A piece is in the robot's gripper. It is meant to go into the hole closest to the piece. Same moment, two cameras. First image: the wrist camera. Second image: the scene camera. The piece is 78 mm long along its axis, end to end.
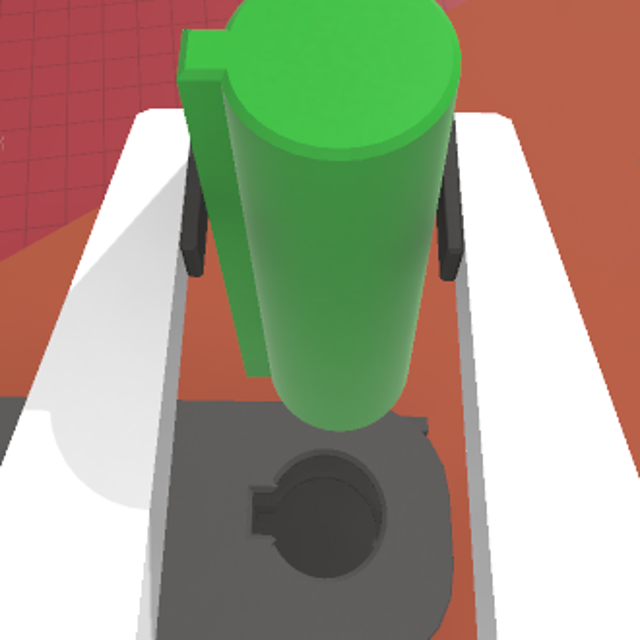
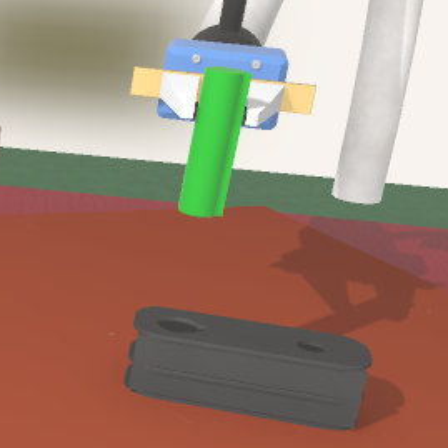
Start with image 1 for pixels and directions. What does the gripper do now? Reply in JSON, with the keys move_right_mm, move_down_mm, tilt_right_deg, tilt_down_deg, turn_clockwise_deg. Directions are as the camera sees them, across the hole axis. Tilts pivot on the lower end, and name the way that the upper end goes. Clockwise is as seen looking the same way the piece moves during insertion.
{"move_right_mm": -1.6, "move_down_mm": 8.0, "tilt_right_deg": 1, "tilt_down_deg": 1, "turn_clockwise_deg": 0}
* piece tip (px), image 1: (339, 361)
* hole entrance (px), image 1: (324, 513)
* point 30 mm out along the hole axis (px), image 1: (326, 480)
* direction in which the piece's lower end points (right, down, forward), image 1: [0.02, 0.58, 0.81]
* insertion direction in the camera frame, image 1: [0.00, 0.57, 0.82]
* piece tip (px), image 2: (196, 212)
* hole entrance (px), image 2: (178, 324)
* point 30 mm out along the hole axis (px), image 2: (187, 276)
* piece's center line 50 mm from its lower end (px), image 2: (214, 122)
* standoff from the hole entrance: 69.9 mm
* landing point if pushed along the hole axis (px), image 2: (175, 329)
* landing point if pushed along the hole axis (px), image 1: (332, 471)
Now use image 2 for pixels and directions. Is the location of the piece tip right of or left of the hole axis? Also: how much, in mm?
left, 1.3 mm
